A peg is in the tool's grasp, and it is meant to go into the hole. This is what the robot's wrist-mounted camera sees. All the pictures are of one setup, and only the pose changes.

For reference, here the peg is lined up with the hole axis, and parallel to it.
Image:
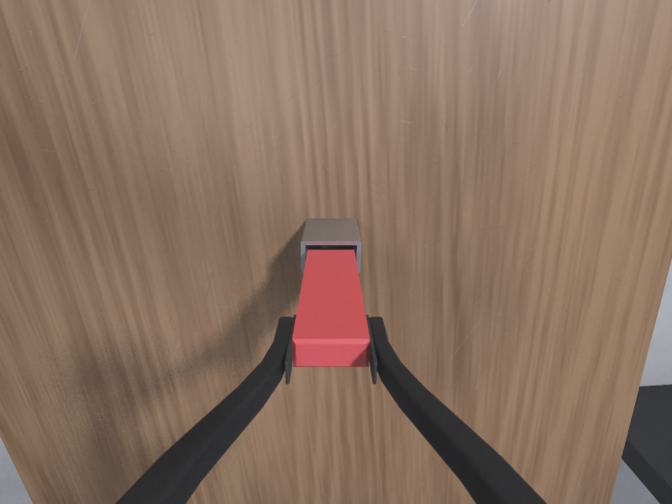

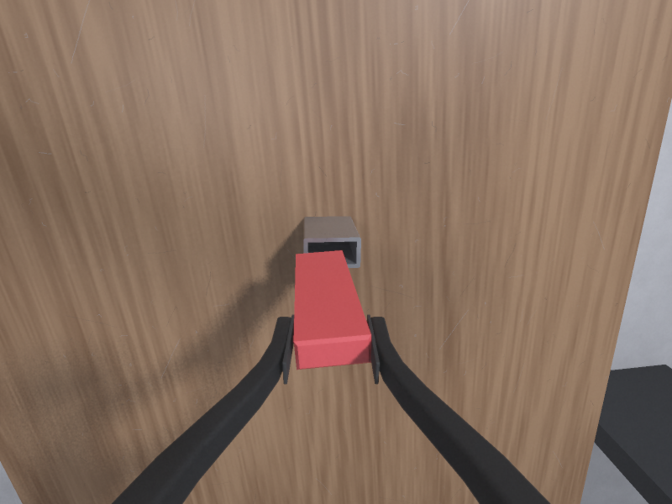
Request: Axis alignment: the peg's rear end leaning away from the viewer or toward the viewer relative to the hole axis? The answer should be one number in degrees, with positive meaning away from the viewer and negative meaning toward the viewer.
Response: -1
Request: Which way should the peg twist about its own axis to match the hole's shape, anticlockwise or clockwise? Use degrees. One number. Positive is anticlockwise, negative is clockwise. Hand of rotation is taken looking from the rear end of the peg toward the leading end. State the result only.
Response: -3
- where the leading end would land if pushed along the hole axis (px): [318, 252]
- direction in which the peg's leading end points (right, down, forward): [-0.08, -0.33, 0.94]

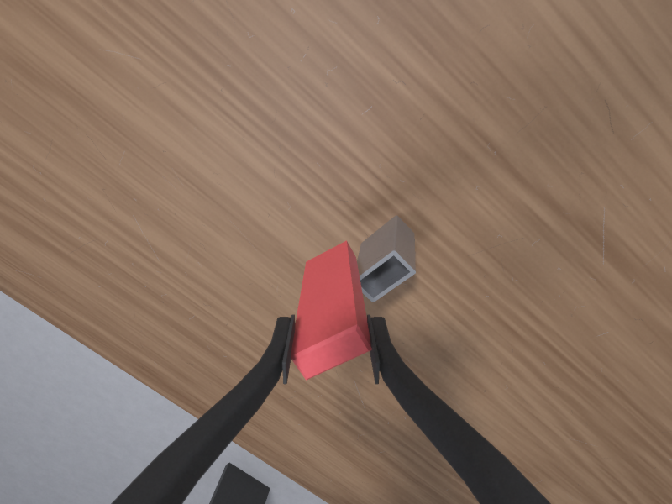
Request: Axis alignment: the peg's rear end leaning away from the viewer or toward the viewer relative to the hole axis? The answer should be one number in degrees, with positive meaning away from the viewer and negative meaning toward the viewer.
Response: -11
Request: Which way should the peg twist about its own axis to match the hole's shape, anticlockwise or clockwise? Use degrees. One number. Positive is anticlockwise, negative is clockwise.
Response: +16
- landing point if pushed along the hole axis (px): [333, 252]
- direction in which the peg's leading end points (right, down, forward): [0.00, -0.35, 0.94]

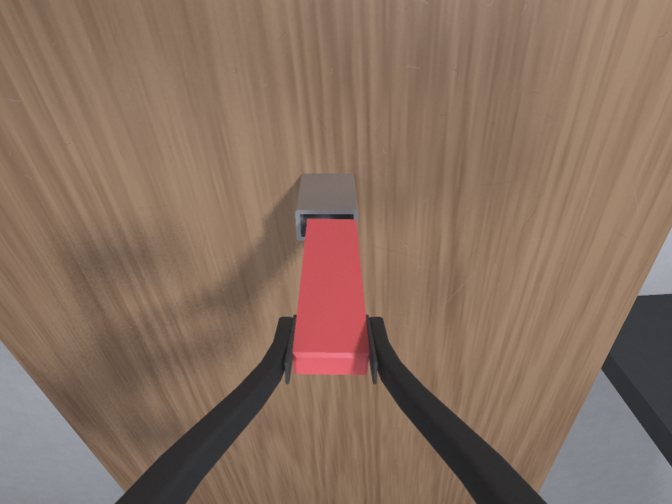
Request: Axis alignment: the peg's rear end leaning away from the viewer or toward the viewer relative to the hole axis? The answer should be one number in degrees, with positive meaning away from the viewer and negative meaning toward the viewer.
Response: +1
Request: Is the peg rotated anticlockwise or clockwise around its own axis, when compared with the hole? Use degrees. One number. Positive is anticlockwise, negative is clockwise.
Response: -1
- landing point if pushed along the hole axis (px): [331, 222]
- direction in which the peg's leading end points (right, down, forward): [0.00, -0.58, 0.81]

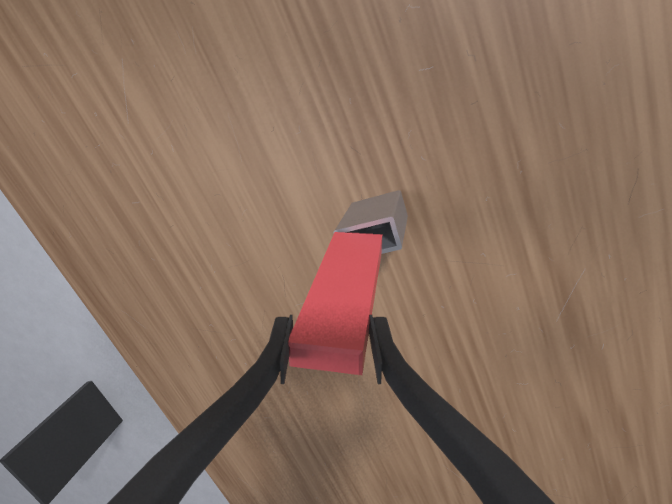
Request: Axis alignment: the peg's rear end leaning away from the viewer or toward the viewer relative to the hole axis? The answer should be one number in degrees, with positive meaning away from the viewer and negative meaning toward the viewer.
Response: +1
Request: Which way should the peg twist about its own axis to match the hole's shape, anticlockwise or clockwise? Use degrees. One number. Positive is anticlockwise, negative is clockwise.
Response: +19
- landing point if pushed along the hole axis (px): [358, 240]
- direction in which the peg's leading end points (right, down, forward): [0.19, -0.48, 0.86]

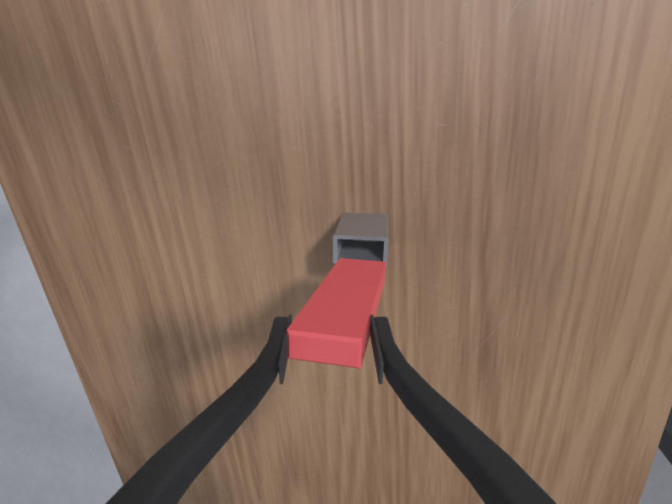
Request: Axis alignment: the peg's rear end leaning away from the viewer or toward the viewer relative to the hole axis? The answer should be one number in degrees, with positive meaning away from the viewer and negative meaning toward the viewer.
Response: -6
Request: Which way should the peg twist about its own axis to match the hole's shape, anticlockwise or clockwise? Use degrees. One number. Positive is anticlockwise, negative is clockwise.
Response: 0
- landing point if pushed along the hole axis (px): [365, 251]
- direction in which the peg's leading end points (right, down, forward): [0.22, -0.27, 0.94]

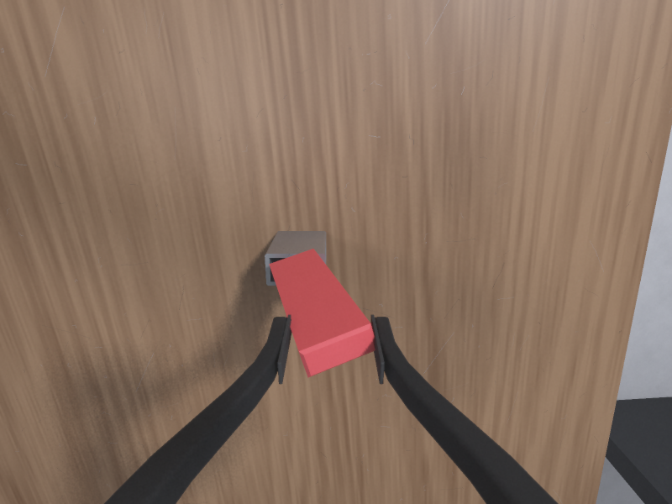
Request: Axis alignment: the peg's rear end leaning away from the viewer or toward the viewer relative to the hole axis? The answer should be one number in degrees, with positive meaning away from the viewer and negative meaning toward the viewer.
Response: -4
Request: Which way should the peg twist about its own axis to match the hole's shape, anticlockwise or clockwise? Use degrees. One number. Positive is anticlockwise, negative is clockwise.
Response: -16
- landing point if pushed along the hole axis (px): [294, 262]
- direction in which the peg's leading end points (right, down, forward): [-0.26, -0.31, 0.92]

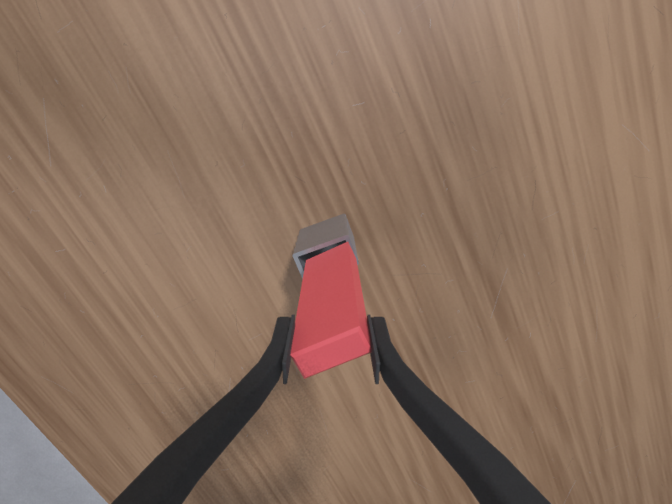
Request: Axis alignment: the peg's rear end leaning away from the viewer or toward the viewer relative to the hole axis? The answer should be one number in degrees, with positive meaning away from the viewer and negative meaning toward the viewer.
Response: 0
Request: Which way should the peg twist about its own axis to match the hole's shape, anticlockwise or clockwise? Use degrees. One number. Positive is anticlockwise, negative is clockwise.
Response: -5
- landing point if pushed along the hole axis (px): [331, 256]
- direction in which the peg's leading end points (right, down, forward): [0.00, -0.35, 0.94]
